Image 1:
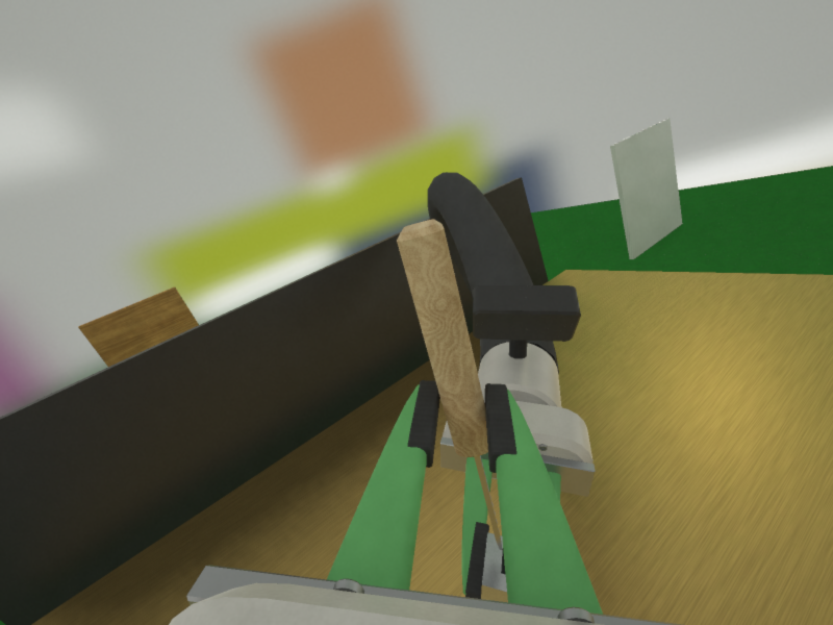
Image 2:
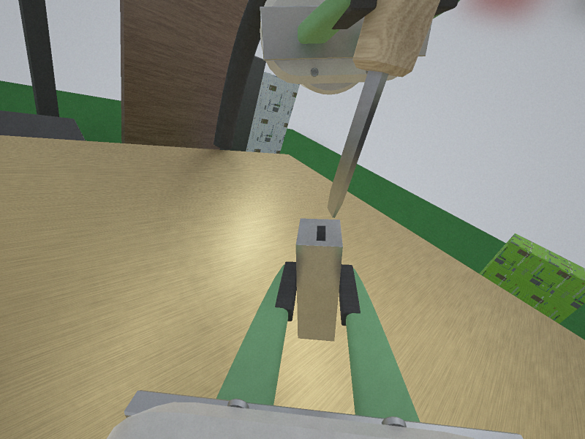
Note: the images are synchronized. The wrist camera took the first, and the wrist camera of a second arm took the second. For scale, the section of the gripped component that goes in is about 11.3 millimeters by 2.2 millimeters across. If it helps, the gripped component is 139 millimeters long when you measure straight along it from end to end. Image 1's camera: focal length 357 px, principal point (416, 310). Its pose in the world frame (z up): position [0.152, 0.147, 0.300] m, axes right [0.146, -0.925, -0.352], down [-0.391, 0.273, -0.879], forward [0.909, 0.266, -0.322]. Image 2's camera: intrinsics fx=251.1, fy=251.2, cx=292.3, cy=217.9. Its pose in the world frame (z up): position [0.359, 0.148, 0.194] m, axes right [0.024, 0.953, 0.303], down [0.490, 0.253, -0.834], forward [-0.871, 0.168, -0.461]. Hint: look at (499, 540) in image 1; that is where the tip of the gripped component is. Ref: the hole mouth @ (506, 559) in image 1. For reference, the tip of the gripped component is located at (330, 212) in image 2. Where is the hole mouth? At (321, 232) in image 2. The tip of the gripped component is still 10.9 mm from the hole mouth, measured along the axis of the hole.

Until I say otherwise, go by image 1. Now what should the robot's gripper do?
Tilt the gripped component's rear end 14° to the right, pivoting on its tip. Turn it 16° clockwise, as seen from its rear end. Move the gripped component 4.0 mm to the right. Then slide it straight in.
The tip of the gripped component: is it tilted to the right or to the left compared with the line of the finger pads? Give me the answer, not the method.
Right
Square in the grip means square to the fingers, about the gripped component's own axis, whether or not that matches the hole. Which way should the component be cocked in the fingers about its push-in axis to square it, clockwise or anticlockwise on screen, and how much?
clockwise, 7°
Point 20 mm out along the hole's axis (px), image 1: (509, 528)
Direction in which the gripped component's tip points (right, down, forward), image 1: [0.25, 0.91, 0.31]
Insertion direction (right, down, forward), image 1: [0.03, 0.92, 0.39]
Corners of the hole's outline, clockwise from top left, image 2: (317, 225), (325, 225), (325, 241), (316, 240)
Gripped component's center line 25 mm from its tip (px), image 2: (348, 159)
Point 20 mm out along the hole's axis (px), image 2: (322, 194)
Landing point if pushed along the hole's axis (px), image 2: (329, 233)
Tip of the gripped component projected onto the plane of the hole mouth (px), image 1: (497, 557)
